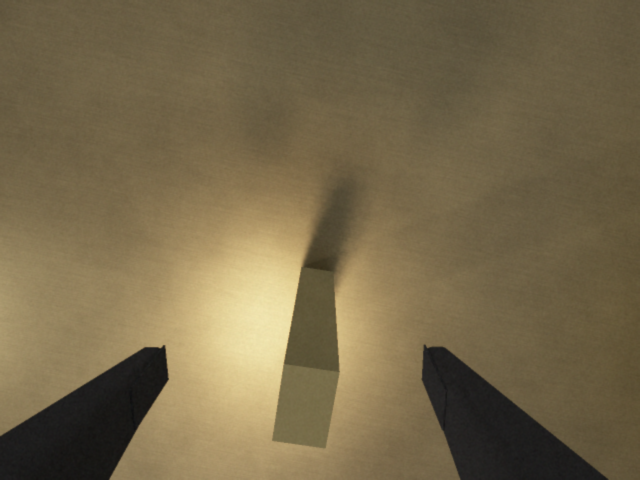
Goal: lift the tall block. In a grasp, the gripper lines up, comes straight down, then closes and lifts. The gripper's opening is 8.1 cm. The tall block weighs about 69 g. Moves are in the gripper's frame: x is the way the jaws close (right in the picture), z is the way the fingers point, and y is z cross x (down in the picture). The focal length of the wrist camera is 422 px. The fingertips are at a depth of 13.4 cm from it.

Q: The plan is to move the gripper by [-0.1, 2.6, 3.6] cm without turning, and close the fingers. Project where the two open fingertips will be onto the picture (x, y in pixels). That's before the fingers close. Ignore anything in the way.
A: [201, 373] and [396, 373]

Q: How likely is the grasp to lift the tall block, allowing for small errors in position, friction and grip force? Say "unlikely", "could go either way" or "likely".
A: likely

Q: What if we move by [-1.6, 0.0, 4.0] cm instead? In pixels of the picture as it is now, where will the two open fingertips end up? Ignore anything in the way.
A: [164, 312] and [361, 311]

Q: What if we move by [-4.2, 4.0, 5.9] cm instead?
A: [132, 374] and [302, 374]

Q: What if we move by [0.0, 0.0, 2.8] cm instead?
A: [194, 324] and [406, 324]
